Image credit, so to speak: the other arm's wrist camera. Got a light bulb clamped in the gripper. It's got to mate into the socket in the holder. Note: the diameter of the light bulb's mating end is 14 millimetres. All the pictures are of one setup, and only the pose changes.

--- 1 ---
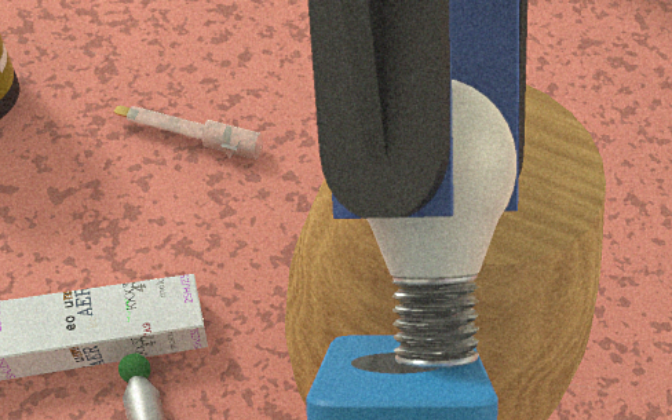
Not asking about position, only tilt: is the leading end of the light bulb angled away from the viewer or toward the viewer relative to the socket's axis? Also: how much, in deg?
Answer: toward, 1°
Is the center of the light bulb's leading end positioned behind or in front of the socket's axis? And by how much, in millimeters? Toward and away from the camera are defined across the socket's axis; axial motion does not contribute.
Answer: in front, 0.9 mm
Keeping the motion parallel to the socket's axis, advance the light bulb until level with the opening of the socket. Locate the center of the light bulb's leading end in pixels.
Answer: (436, 363)
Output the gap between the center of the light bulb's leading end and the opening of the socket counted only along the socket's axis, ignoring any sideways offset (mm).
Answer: 0.6 mm

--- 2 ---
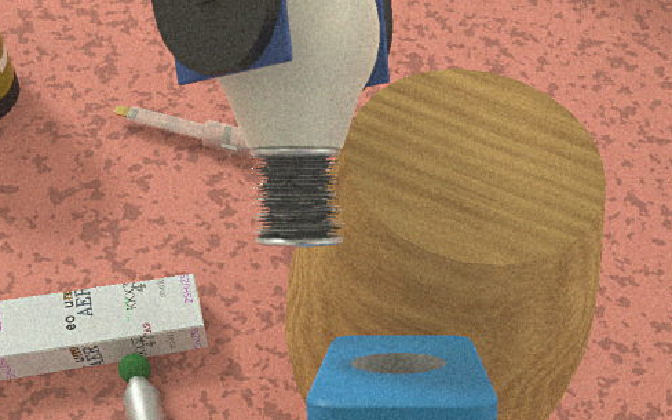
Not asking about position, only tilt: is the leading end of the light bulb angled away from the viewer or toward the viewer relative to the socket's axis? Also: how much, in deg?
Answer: 0°
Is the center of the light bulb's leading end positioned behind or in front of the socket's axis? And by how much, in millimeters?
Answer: in front, 1.0 mm
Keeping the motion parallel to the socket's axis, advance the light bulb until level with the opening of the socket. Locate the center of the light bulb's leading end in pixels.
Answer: (303, 365)
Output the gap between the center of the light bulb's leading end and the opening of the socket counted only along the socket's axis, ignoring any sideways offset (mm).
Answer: 19.2 mm

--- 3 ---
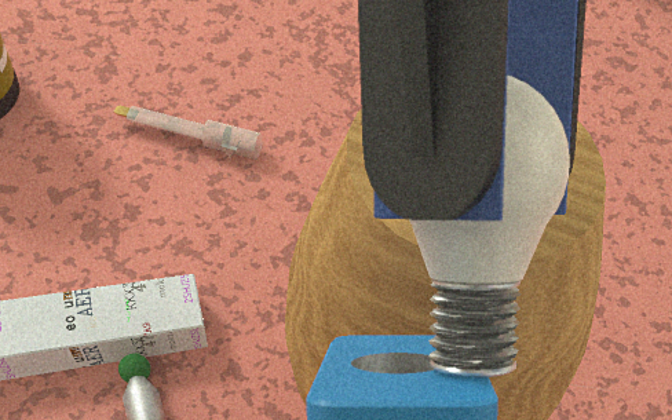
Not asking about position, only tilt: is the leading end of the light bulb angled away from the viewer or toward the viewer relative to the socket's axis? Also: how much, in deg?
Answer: 0°
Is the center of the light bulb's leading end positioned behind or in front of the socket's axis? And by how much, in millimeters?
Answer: in front, 5.7 mm
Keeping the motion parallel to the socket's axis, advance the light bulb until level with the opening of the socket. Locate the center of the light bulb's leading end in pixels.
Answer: (472, 371)
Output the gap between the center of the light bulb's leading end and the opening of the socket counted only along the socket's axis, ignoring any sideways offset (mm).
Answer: 0.6 mm

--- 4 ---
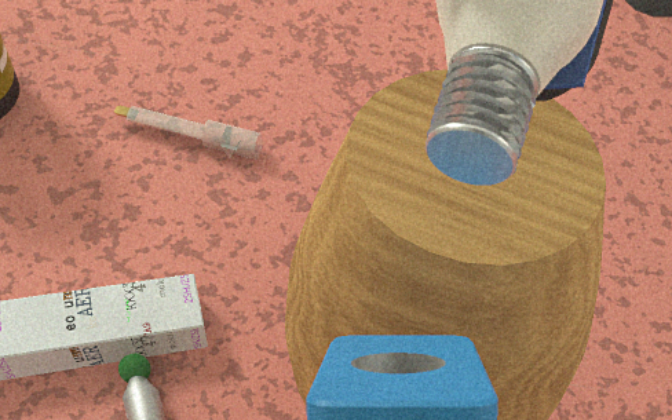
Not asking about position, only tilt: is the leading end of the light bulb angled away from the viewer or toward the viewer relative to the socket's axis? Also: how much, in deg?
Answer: toward, 32°
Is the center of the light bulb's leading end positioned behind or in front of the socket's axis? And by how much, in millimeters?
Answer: in front, 7.2 mm
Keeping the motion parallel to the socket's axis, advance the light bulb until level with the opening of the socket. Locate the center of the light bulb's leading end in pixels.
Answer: (464, 373)
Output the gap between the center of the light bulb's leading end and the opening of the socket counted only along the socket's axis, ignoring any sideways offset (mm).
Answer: 31.5 mm

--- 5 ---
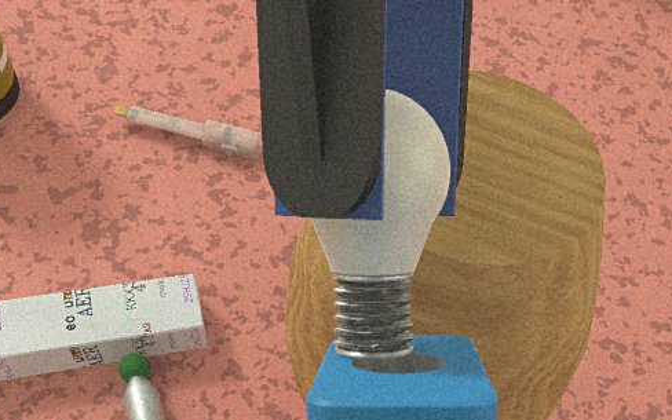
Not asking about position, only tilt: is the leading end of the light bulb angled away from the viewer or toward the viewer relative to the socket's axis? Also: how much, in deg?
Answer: 0°
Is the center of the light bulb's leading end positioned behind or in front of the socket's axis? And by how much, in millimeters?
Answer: behind, 7.6 mm
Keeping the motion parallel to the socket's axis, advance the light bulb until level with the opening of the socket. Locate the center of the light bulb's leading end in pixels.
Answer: (374, 352)
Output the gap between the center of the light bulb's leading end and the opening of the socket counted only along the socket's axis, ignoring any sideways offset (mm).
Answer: 0.1 mm

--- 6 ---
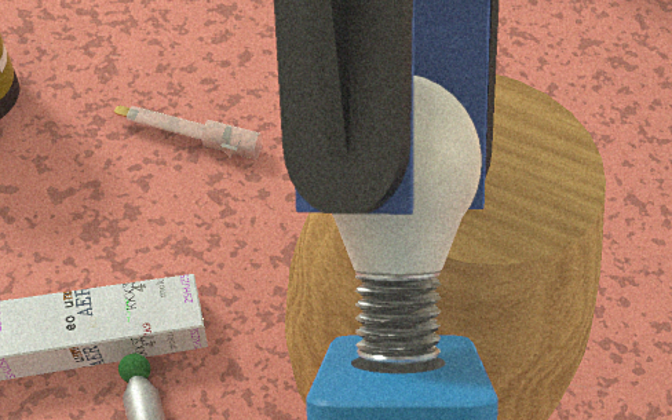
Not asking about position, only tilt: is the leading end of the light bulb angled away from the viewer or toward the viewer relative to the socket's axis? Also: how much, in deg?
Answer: 0°
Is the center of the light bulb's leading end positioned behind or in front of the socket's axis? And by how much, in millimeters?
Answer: 0.0 mm
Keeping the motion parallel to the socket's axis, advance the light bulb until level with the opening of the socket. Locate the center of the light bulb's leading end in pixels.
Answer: (398, 362)
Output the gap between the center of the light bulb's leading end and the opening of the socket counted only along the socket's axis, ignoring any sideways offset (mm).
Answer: 1.2 mm
